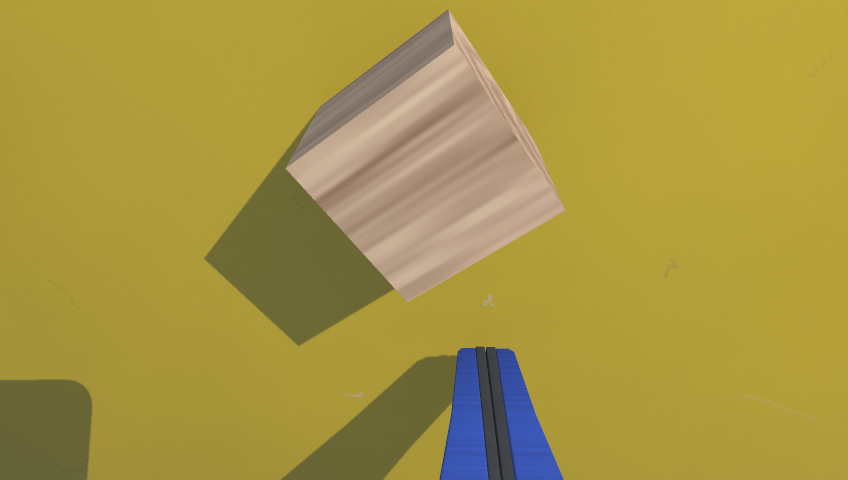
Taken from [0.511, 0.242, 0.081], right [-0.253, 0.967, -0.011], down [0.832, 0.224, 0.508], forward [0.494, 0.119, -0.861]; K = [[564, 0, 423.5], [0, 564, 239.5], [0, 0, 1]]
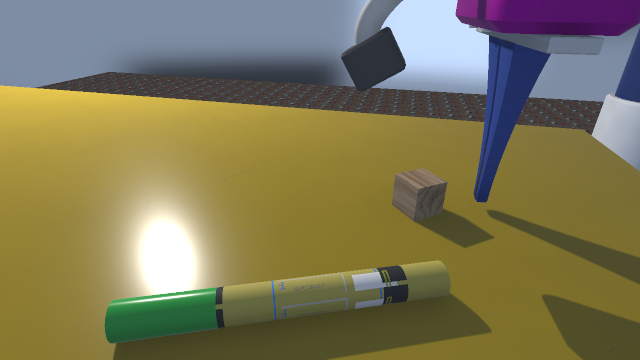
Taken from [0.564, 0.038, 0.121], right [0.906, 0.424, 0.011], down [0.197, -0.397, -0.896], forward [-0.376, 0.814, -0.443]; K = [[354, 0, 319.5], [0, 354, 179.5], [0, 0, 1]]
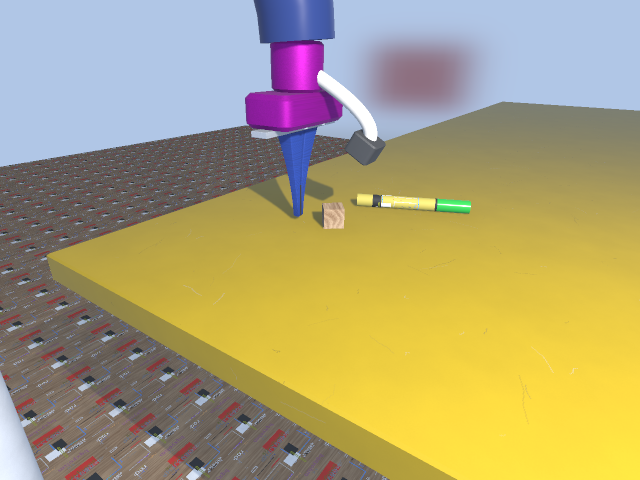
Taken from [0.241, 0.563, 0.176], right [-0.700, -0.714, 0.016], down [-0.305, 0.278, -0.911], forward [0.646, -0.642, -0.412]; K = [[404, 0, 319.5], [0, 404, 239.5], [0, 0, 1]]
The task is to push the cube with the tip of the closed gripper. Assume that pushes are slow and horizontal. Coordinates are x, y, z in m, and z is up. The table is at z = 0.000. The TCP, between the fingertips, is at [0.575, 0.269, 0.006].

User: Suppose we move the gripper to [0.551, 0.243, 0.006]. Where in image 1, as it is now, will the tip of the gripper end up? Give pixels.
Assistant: [371, 211]

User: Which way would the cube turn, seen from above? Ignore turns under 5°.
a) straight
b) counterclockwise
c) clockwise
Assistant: c
